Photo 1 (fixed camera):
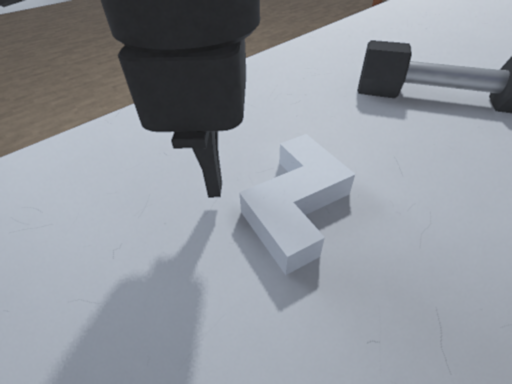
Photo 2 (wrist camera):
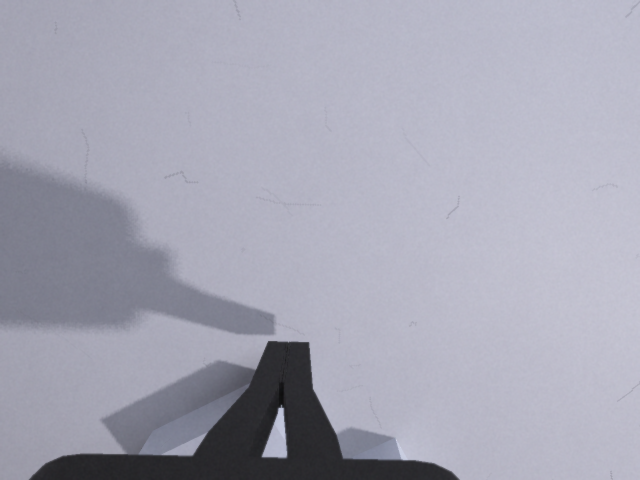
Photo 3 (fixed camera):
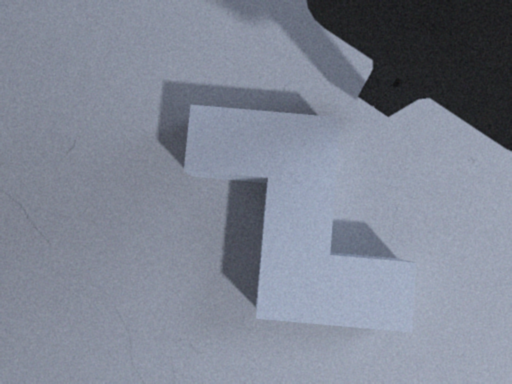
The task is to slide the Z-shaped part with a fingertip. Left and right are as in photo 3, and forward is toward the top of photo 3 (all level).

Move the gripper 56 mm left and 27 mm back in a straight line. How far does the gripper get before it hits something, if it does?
About 18 mm
